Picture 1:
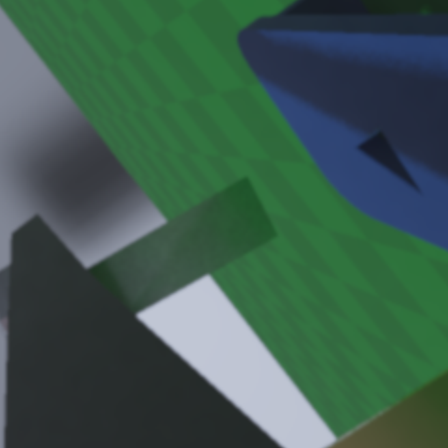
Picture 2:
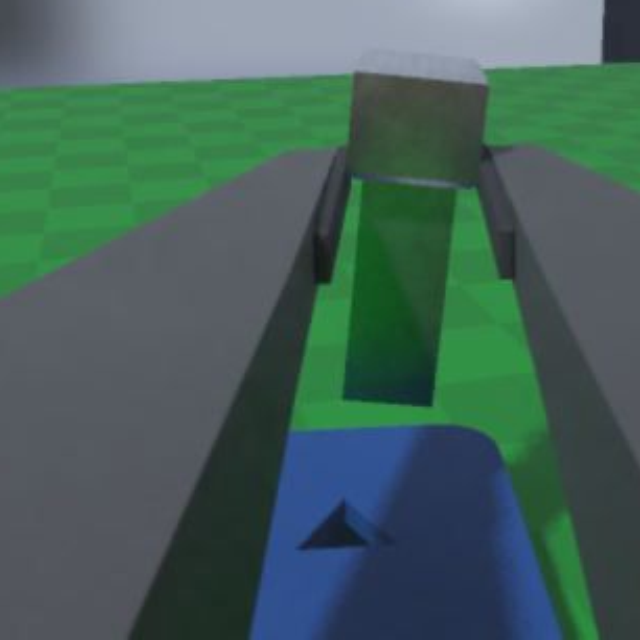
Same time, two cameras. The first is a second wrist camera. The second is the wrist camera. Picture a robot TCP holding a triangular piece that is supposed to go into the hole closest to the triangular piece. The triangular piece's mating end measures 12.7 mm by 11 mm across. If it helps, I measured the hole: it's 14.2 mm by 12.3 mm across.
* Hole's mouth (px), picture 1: [384, 156]
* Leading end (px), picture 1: [252, 199]
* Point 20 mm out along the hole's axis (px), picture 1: [279, 228]
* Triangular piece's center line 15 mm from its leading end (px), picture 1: [173, 244]
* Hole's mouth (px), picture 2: [346, 529]
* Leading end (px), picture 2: [387, 392]
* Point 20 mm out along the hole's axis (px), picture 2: [344, 402]
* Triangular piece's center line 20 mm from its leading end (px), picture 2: [401, 260]
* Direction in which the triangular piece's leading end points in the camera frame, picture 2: [-0.11, 0.97, 0.21]
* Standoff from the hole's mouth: 20.5 mm
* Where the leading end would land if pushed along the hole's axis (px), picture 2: [388, 519]
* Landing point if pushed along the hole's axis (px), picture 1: [358, 126]
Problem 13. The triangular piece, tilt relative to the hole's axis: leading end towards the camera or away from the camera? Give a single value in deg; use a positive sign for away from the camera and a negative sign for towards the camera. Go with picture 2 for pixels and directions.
0
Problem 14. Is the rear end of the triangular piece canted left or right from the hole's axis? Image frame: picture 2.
Right
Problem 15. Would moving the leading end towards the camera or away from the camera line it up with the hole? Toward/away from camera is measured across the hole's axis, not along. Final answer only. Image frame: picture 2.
Towards
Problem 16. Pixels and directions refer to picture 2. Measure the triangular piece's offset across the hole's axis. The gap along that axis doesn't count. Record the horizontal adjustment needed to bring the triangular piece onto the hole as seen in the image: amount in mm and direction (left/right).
6.1 mm left
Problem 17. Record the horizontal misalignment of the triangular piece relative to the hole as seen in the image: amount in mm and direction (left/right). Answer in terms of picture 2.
6.1 mm right
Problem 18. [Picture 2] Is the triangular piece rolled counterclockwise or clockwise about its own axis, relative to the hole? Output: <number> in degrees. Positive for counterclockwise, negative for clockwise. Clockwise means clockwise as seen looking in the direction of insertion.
-5
